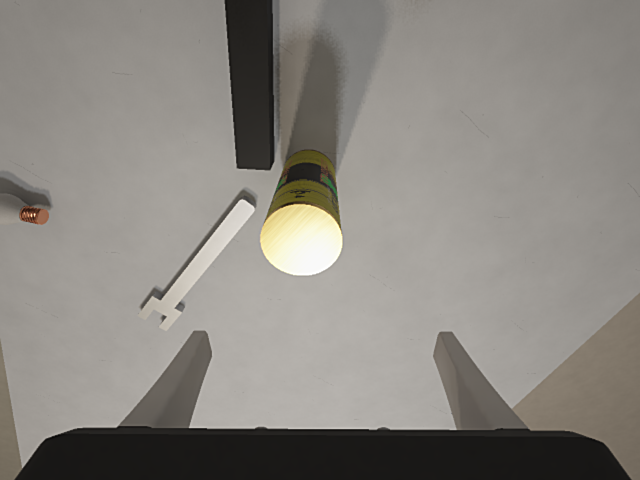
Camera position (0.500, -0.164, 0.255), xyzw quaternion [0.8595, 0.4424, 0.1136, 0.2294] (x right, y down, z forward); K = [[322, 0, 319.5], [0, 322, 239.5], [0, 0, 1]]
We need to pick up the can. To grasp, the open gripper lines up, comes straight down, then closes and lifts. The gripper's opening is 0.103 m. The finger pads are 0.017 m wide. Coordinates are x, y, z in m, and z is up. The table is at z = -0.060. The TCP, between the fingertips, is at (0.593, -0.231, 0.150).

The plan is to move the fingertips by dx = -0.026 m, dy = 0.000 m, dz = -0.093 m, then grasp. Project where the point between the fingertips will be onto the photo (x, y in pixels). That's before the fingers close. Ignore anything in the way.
(299, 214)

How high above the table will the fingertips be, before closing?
0.118 m

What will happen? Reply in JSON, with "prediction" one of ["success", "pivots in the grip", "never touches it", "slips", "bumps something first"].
{"prediction": "success"}

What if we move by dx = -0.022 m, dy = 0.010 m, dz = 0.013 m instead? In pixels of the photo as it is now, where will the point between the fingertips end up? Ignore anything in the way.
(310, 324)

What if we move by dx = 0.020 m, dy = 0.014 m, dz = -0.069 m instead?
(357, 270)
